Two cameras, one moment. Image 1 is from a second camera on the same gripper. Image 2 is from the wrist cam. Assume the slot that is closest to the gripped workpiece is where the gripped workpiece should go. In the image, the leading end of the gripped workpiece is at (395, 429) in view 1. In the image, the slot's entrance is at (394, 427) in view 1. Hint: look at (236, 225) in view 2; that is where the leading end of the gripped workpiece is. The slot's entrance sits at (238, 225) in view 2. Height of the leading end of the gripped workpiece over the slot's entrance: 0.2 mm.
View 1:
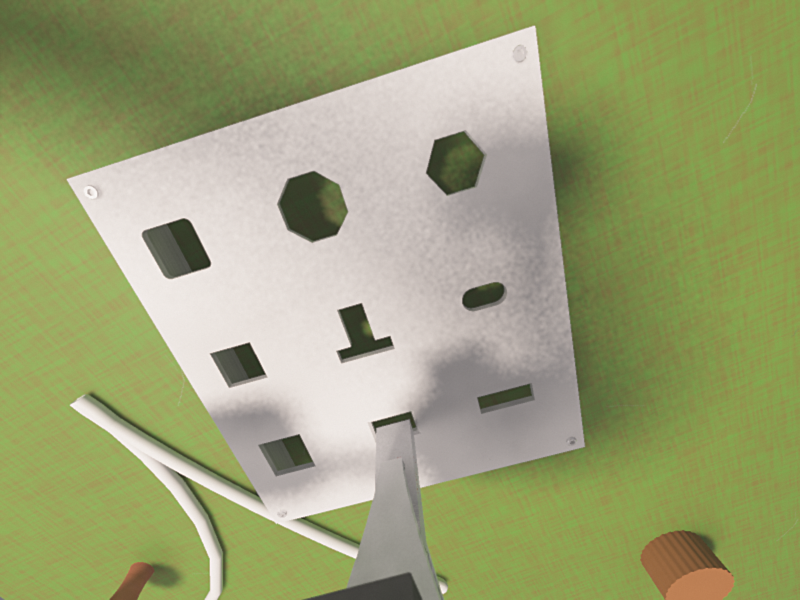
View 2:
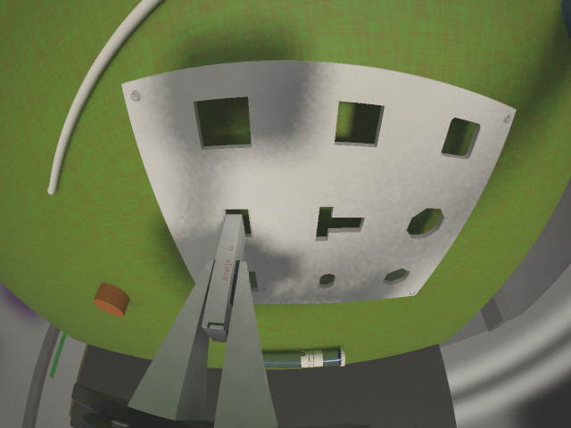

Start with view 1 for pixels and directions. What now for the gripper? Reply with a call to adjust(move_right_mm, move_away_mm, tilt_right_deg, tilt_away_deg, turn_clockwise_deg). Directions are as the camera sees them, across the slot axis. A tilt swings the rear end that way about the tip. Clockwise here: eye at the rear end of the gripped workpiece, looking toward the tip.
adjust(-0.2, -0.9, 0, 0, 0)
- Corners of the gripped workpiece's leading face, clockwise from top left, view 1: (376, 427), (409, 419), (413, 431), (381, 440)
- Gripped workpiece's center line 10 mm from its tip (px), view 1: (395, 448)
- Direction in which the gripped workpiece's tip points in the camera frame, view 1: [-0.05, -0.36, 0.93]
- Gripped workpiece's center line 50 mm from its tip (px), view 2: (218, 333)
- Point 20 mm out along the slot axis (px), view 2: (232, 260)
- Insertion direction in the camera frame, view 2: [0.00, -0.68, 0.74]
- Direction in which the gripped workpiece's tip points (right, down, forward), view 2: [0.00, -0.68, 0.73]
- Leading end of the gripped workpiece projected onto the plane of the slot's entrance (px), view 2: (236, 225)
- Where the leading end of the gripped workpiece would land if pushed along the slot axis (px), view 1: (395, 429)
